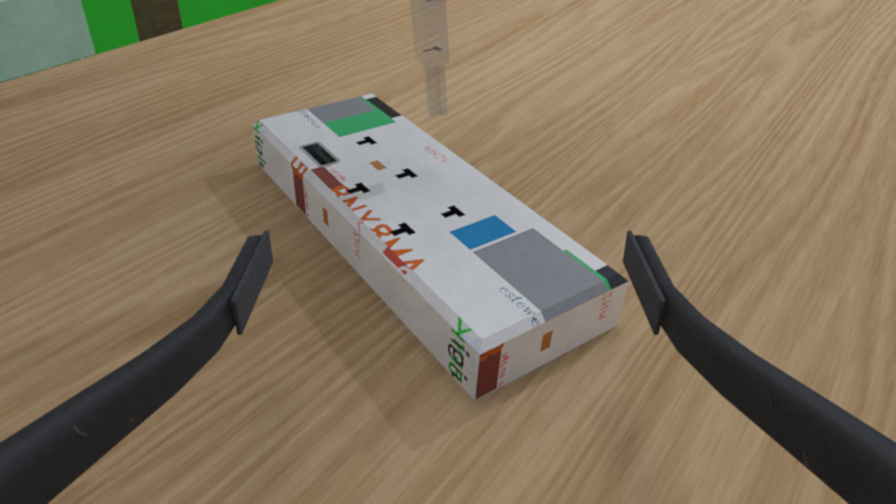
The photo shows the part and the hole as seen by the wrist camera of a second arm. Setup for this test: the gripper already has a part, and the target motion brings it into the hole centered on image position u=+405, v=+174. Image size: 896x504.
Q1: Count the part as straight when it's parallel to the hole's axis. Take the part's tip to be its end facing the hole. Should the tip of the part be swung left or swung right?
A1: It should be swung left.
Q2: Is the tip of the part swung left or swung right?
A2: It's swung right.
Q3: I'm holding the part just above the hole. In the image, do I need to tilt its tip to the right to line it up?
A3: No
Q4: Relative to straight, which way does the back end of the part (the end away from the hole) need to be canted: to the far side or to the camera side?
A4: Camera side
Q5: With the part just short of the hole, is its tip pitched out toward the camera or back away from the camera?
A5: Out toward the camera
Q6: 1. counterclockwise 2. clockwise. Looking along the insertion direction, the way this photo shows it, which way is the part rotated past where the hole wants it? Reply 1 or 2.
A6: 2
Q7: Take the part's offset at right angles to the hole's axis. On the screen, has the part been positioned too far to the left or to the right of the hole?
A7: It has been positioned too far to the right.
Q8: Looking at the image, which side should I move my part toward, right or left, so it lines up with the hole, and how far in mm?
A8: Left, 8.1 mm
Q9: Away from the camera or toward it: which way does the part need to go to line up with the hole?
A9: toward
